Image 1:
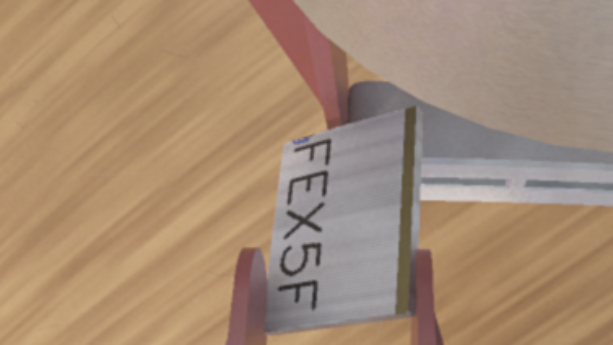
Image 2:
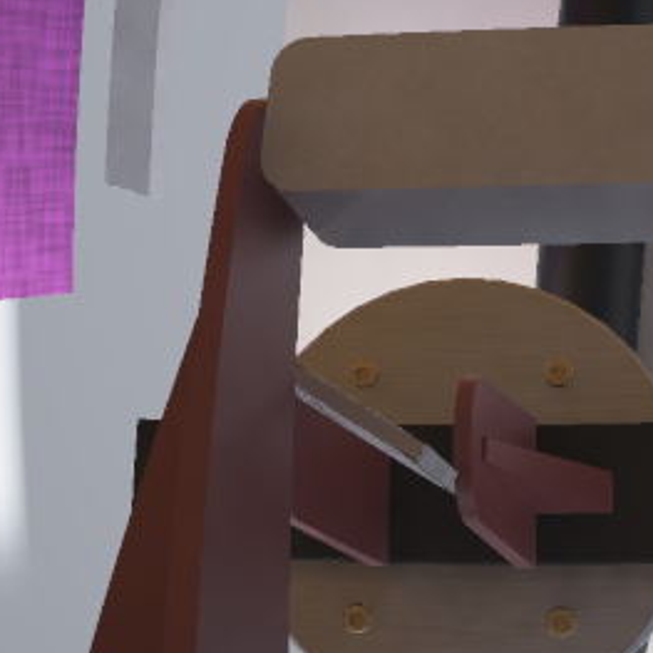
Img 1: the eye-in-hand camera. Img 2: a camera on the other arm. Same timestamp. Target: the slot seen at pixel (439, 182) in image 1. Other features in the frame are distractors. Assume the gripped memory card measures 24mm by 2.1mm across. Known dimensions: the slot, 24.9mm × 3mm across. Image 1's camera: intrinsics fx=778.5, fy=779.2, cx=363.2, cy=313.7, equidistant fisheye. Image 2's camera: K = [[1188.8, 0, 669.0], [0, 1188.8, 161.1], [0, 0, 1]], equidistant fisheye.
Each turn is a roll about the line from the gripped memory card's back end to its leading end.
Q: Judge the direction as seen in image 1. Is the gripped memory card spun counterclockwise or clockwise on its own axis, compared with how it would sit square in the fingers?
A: counterclockwise
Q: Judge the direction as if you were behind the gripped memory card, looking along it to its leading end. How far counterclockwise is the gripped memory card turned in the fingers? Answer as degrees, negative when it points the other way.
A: 30
